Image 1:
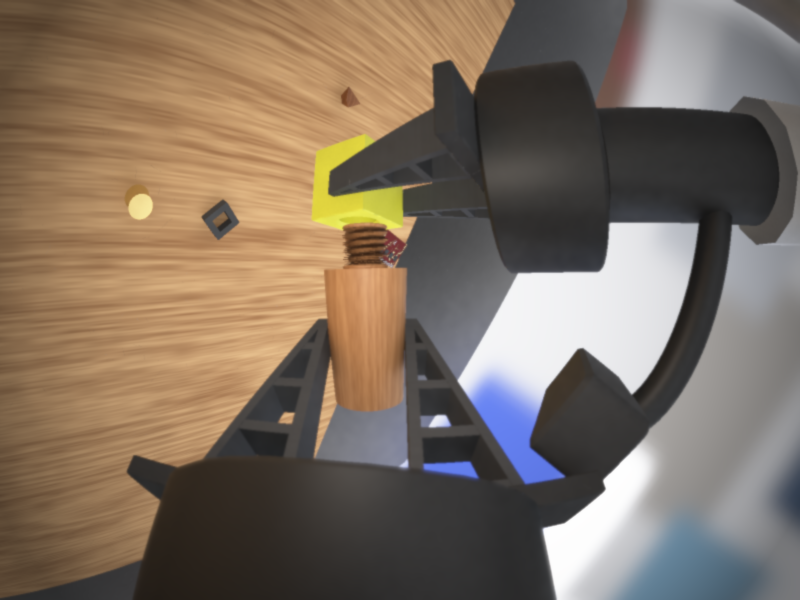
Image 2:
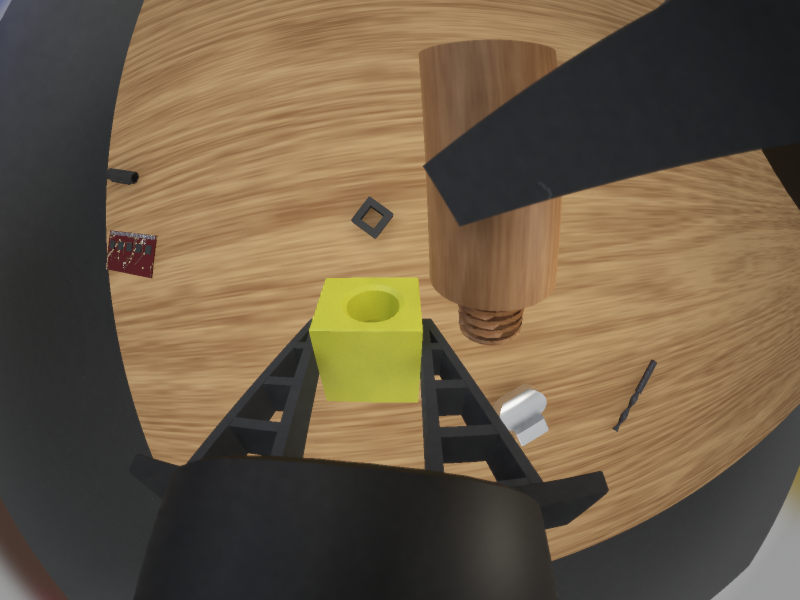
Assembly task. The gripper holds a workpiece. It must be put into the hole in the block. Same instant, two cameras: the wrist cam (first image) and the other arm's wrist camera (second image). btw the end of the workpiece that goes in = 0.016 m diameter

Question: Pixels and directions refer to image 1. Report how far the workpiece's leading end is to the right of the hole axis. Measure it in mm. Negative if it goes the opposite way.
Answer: 3
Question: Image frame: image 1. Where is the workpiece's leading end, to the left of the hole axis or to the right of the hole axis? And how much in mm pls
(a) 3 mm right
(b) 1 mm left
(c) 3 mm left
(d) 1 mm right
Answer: a
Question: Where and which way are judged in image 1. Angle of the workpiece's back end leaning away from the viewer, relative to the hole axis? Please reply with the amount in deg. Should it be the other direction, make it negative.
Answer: 7
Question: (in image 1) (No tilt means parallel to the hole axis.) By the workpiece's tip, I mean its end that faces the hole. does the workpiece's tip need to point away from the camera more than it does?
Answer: yes
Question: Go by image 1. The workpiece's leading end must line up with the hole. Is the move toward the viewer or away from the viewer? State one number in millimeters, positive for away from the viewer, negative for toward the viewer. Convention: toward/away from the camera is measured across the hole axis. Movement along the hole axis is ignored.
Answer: 40
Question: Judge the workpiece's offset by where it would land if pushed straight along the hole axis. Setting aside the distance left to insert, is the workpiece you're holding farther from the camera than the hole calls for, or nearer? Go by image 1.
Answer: Nearer
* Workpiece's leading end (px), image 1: (364, 225)
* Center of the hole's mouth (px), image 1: (357, 222)
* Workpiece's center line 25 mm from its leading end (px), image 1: (366, 299)
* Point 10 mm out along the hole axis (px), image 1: (357, 243)
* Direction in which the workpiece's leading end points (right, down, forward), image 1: [-0.02, -1.00, -0.09]
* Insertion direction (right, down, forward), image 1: [0.00, -1.00, 0.04]
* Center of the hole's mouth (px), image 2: (372, 302)
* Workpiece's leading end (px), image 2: (490, 325)
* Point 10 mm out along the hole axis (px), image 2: (371, 275)
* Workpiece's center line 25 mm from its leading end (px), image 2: (494, 230)
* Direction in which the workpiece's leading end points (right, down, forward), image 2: [0.11, 0.83, 0.55]
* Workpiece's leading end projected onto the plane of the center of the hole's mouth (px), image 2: (482, 359)
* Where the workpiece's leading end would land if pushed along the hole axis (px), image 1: (365, 192)
